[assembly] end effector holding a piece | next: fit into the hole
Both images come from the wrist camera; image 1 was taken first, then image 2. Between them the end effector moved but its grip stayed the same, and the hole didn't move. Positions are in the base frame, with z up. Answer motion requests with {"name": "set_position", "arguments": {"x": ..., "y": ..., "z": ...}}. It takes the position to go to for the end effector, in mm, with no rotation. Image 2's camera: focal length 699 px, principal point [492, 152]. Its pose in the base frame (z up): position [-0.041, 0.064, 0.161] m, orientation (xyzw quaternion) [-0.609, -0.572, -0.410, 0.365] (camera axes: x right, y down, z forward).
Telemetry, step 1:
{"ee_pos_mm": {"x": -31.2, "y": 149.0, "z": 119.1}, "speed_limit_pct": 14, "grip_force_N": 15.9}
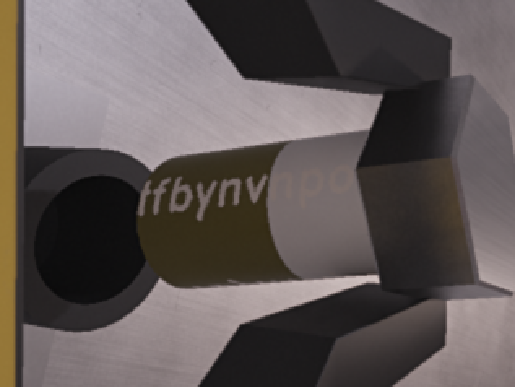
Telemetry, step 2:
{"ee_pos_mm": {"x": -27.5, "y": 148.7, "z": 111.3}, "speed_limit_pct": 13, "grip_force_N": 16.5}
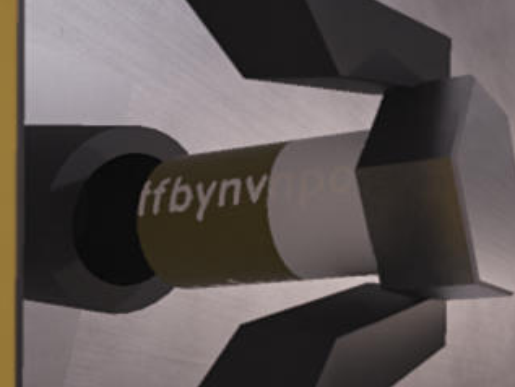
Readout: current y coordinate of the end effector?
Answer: 148.7
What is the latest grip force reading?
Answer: 16.5 N
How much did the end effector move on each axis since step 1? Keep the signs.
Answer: {"x": 3.7, "y": -0.3, "z": -7.8}
